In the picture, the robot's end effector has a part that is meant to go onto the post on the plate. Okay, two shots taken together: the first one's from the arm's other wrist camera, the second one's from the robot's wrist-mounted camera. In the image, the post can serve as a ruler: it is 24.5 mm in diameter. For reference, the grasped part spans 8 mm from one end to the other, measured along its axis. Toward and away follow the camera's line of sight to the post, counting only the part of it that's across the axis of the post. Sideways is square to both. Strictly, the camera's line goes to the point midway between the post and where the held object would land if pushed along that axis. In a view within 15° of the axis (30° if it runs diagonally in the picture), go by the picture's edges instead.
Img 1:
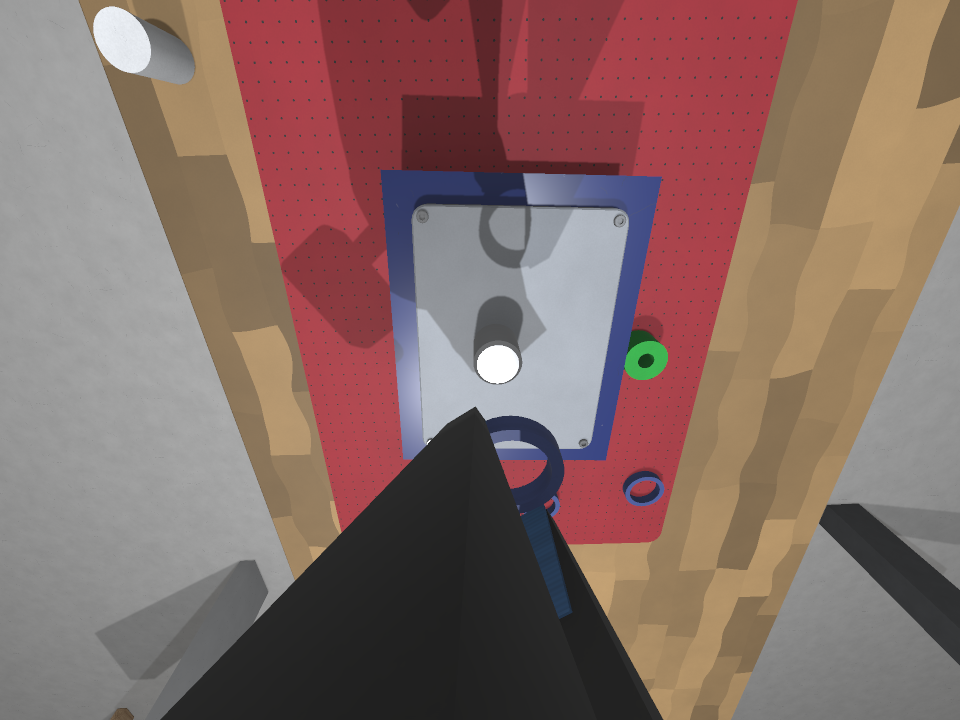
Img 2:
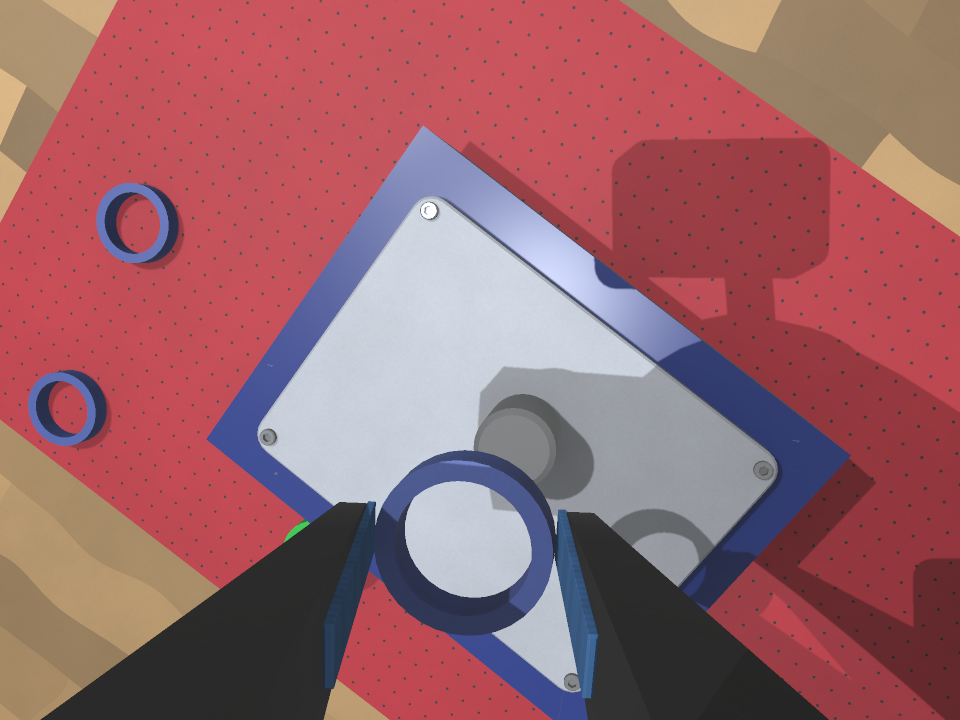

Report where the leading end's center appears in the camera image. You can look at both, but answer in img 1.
[508, 458]
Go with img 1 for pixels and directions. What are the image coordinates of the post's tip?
[498, 364]
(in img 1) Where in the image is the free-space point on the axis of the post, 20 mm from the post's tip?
[500, 384]
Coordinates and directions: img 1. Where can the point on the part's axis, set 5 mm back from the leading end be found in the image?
[509, 468]
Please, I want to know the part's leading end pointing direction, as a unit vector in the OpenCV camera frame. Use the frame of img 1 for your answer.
[-0.02, -0.43, 0.90]
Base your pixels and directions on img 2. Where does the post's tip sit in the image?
[513, 450]
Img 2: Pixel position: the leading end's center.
[469, 534]
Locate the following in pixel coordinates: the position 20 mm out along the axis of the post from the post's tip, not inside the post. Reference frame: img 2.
[504, 469]
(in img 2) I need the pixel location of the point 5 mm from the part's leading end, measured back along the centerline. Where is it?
[464, 543]
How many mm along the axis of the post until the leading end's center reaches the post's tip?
71.0 mm
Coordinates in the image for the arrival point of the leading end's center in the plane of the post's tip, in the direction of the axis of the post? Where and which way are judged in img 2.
[514, 447]
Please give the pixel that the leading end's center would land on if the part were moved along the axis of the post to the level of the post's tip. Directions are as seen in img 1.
[496, 365]
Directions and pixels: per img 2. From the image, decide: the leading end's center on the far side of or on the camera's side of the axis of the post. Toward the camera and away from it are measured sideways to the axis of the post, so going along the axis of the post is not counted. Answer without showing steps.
Camera's side
